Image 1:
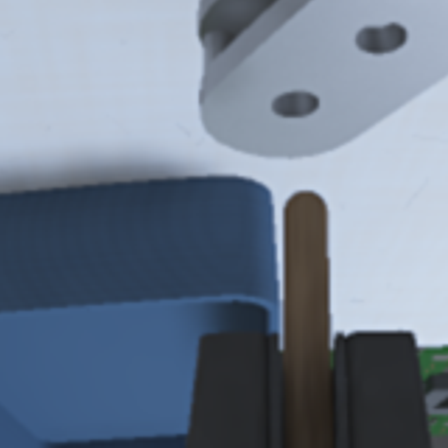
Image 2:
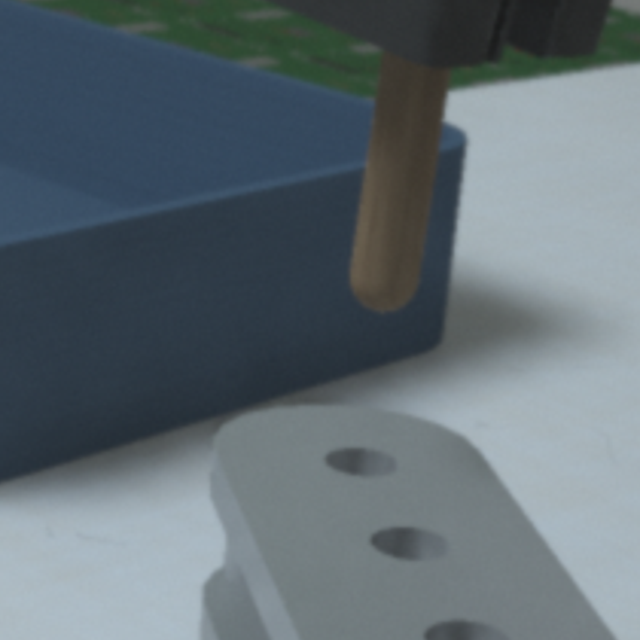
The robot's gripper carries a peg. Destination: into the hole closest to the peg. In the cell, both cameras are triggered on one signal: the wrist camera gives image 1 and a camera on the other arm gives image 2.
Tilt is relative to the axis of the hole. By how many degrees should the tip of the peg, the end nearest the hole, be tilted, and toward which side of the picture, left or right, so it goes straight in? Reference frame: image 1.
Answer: 4° to the left

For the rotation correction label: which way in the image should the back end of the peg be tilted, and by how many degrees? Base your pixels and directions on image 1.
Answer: Right, 4°
